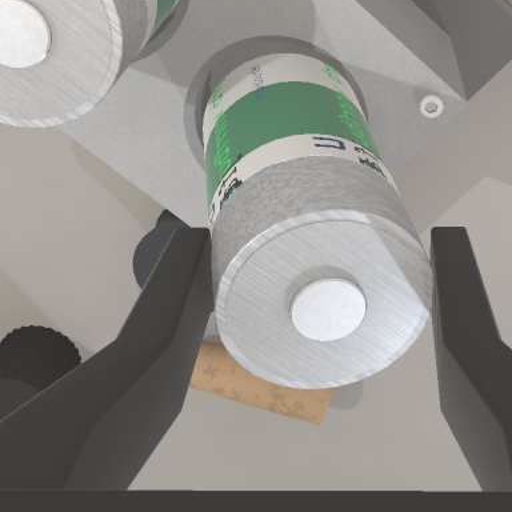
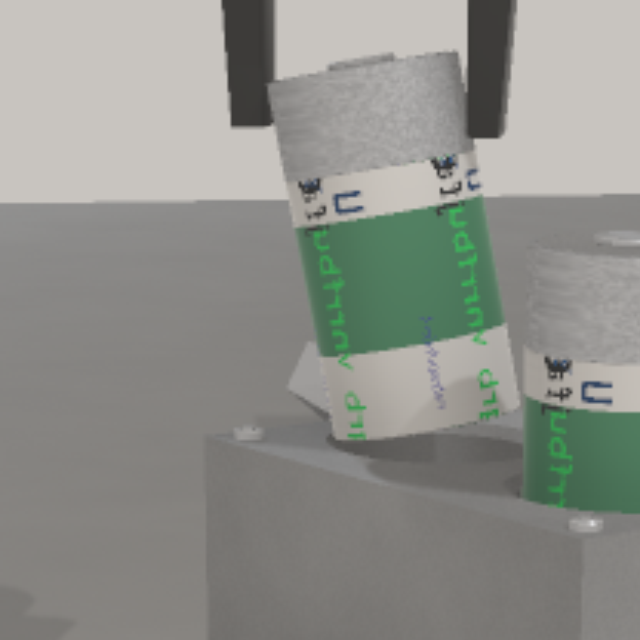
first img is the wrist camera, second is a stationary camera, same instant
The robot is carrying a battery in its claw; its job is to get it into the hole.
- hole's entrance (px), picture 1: (276, 124)
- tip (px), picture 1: (282, 126)
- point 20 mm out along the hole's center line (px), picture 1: (265, 165)
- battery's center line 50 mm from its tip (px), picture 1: (317, 263)
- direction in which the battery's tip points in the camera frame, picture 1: [-0.19, -0.48, 0.86]
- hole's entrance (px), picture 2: (438, 441)
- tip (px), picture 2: (427, 423)
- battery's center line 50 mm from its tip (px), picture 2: (374, 132)
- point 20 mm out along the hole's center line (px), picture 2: (439, 326)
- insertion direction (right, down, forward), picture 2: [-0.03, 0.94, 0.34]
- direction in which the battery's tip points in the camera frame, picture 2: [0.16, 0.95, 0.28]
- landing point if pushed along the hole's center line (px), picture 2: (427, 441)
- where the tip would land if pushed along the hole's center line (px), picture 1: (284, 120)

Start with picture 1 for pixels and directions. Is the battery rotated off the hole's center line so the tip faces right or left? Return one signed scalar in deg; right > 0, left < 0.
-12

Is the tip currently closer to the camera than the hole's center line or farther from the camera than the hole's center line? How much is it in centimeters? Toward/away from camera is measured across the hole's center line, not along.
closer, 0.1 cm

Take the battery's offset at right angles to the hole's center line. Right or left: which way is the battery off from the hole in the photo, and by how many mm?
Right, 1 mm

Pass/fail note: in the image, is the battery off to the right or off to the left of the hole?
Off to the right

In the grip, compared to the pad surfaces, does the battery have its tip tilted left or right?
left

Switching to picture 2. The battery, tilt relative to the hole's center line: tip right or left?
right

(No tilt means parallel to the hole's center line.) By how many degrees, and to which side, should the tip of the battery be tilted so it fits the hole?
11° to the left
